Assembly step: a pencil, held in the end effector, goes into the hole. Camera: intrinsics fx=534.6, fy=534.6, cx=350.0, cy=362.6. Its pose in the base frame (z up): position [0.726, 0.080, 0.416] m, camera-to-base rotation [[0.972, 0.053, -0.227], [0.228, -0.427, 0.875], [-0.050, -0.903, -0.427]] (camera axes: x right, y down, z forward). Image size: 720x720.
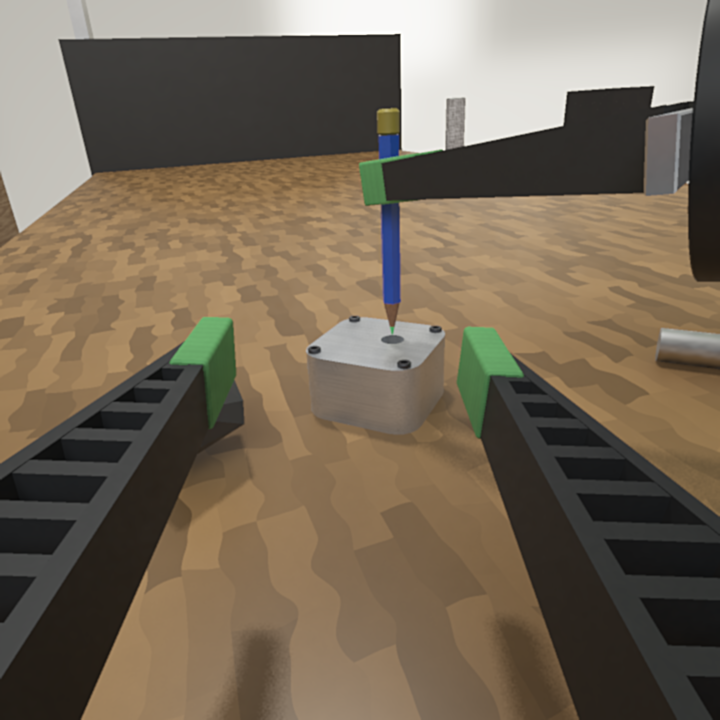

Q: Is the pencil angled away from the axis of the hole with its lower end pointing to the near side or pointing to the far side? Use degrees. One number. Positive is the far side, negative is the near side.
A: 0
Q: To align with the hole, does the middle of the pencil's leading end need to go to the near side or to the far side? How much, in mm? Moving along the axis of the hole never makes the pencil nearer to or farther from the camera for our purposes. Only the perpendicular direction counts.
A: 0.9 mm to the near side
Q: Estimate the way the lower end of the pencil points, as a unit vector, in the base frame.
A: [0.00, 0.00, -1.00]
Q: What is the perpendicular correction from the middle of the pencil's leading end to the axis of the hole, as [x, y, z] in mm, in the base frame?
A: [0.2, -0.9, 0.0]
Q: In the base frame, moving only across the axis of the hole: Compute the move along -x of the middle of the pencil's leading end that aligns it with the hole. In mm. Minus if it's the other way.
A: -0.2
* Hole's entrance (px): (392, 339)
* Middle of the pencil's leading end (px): (392, 334)
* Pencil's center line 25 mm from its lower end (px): (391, 278)
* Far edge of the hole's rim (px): (392, 334)
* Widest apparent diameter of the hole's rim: 24 px
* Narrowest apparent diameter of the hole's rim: 9 px
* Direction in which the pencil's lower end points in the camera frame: [0.05, 0.90, 0.43]
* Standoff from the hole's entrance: 2.2 mm
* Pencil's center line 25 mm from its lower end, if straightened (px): (391, 278)
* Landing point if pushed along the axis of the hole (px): (392, 338)
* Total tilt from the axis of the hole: 0°
